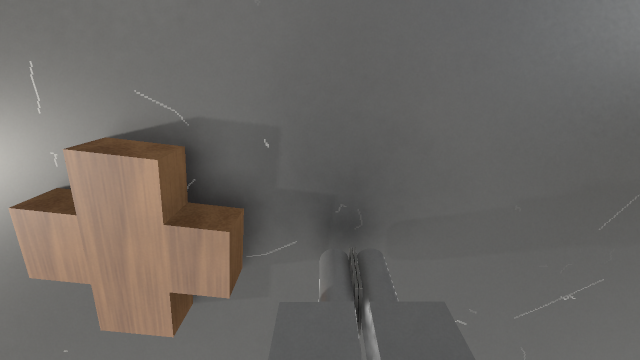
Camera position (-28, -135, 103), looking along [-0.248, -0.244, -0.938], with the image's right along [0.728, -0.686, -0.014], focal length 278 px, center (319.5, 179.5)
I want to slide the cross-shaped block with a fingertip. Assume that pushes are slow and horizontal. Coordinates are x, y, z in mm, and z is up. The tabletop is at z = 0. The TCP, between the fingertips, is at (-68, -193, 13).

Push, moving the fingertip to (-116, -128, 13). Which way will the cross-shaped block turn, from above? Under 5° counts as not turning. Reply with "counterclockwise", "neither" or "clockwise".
counterclockwise
